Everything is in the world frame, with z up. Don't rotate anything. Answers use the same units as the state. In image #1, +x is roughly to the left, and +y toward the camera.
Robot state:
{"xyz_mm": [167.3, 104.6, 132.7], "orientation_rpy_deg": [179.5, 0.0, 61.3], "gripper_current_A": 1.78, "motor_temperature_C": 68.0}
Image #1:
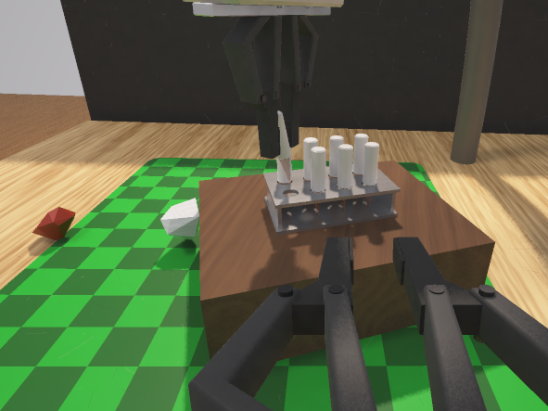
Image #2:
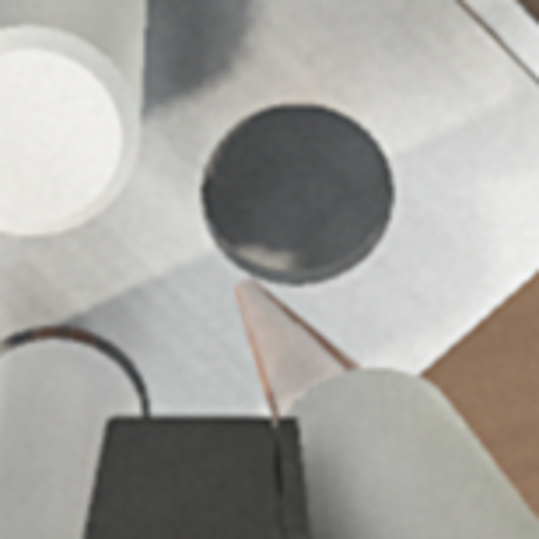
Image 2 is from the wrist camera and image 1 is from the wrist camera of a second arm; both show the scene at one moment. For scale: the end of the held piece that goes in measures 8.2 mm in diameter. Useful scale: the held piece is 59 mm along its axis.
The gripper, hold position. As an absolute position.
[167.3, 104.6, 132.7]
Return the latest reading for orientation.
[179.5, 0.0, 61.3]
